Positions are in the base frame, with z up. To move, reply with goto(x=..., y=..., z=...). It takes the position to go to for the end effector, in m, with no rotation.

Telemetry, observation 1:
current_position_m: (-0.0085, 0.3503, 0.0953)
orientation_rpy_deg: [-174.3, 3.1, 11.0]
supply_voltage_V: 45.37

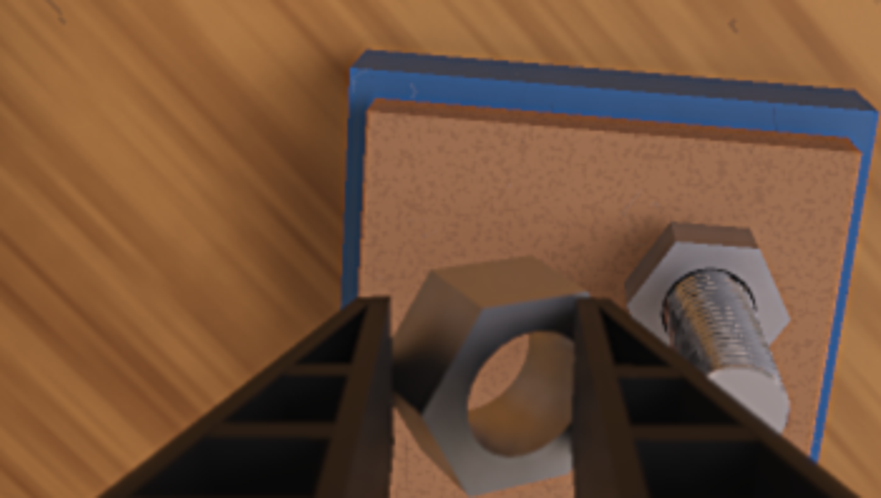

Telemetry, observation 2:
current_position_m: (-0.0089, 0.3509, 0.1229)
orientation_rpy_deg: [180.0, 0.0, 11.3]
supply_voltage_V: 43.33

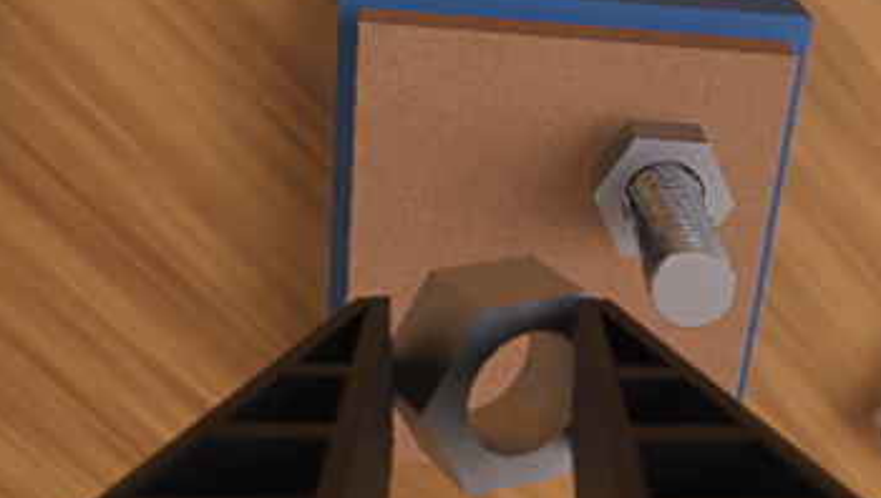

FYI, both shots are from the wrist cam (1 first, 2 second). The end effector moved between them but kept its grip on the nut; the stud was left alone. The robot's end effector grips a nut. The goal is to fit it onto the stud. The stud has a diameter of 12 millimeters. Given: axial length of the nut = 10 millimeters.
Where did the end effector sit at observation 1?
(-0.0085, 0.3503, 0.0953)
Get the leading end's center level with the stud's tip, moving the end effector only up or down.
goto(x=-0.0089, y=0.3509, z=0.0782)
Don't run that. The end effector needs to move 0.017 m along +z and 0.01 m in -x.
goto(x=-0.0189, y=0.3509, z=0.1399)
